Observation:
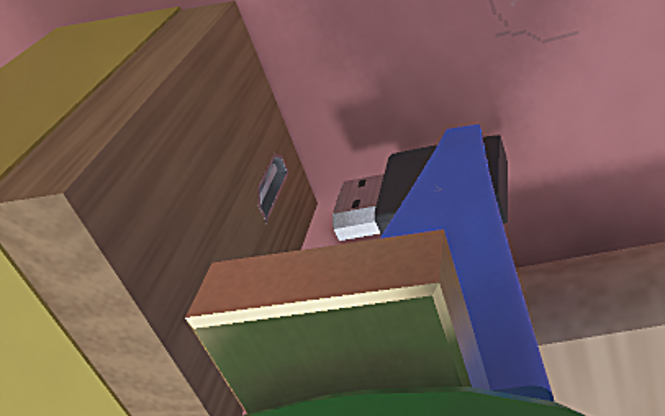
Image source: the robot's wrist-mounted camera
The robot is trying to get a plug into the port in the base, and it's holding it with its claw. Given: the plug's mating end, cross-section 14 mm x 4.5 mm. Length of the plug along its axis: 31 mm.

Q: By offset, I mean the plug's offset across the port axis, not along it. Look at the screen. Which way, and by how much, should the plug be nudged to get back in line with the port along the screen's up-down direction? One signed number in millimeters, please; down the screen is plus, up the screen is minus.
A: -6 mm

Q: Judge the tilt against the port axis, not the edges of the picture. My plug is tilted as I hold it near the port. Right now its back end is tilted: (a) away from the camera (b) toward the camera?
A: b

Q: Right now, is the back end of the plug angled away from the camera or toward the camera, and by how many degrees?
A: Toward the camera, 2.9 degrees

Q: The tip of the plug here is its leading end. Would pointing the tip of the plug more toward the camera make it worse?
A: No

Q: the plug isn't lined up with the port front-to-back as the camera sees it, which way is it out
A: back, away from the camera

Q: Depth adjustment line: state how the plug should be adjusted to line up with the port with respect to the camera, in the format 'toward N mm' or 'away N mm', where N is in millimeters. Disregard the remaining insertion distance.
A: toward 4 mm

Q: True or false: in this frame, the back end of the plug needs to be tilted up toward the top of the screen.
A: False
